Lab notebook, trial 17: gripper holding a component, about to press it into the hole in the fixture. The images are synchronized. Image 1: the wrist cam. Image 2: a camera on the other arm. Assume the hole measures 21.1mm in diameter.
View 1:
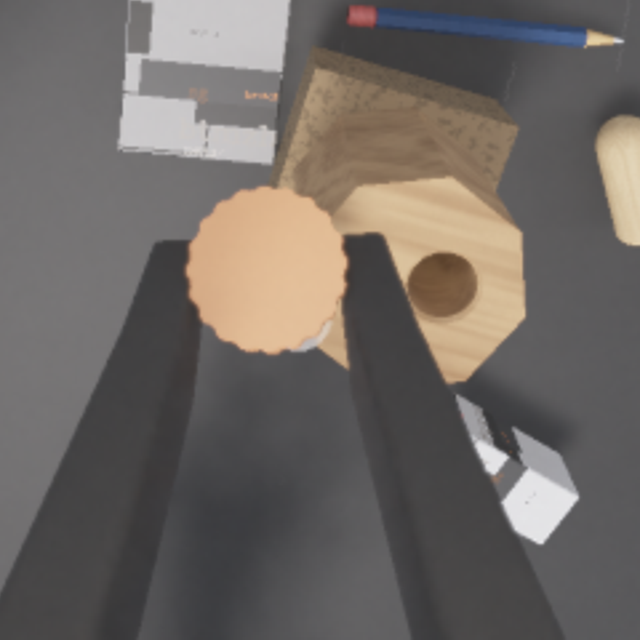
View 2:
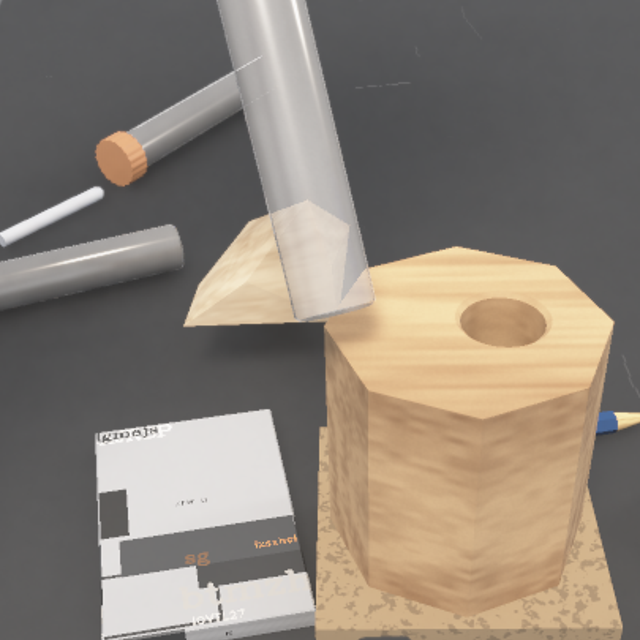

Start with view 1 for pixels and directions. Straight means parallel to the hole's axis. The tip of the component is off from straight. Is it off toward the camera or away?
away

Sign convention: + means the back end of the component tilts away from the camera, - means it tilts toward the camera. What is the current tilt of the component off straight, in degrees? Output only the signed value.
-33

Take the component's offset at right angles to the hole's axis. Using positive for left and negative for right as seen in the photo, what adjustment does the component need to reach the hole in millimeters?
-42 mm
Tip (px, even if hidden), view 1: [298, 314]
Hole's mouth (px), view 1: [443, 287]
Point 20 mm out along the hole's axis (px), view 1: [457, 323]
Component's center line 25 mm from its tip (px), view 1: [294, 308]
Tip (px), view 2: [336, 312]
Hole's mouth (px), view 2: [503, 318]
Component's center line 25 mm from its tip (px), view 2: [310, 206]
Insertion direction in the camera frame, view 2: [0.03, 0.79, 0.61]
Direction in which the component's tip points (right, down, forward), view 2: [0.24, 0.97, 0.10]
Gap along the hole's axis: 12 mm
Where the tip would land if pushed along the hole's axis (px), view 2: [337, 354]
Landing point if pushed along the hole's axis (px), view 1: [297, 291]

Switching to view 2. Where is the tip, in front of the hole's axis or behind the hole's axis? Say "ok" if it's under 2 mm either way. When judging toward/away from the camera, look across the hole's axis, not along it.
In front

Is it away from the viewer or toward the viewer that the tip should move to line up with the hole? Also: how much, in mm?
17 mm away

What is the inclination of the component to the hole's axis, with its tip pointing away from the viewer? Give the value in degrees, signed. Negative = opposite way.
-30

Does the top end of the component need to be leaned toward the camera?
Yes
